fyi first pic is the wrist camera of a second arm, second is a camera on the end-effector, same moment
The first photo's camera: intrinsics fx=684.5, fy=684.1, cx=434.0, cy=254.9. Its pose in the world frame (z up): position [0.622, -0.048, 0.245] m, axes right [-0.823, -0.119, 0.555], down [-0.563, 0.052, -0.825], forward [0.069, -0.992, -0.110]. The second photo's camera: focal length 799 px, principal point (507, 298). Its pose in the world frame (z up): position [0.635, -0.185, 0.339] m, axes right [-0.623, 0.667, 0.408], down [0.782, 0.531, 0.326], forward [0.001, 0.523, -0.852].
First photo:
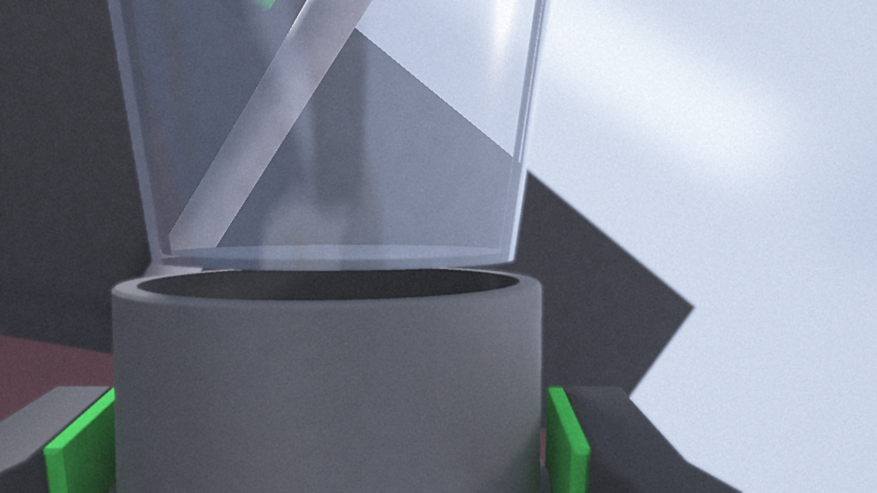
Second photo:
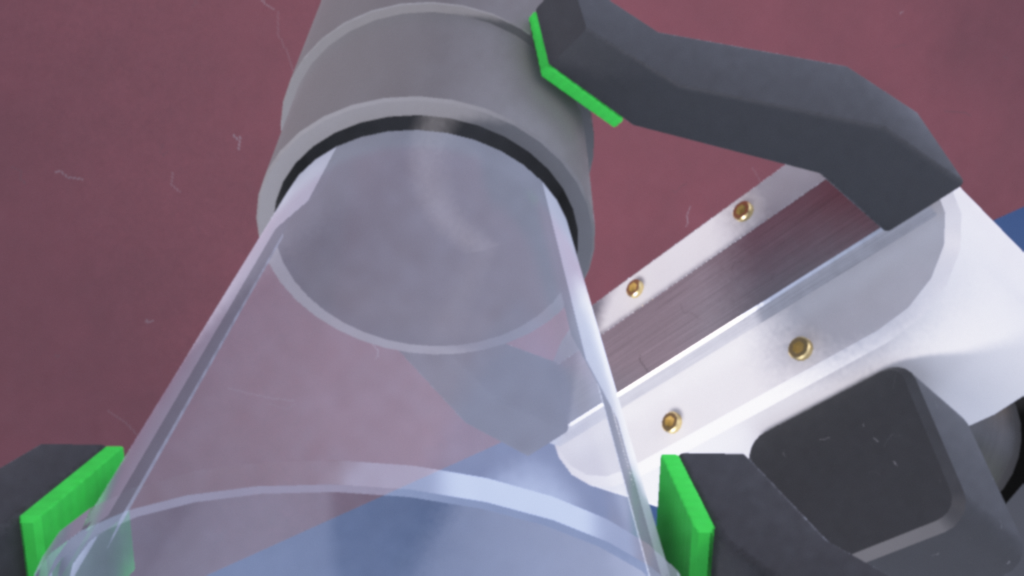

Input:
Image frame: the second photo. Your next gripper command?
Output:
It's lined up and straight, so push it straight in.
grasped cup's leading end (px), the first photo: (339, 258)
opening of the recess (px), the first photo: (335, 279)
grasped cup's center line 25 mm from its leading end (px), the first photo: (338, 60)
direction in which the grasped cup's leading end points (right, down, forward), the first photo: [0.00, 1.00, 0.05]
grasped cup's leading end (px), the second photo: (425, 254)
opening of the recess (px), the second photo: (427, 246)
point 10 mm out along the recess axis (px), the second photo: (421, 291)
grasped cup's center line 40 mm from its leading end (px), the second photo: (396, 484)
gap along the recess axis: 0.27 cm
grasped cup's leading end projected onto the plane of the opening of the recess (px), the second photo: (427, 243)
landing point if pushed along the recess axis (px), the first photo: (339, 278)
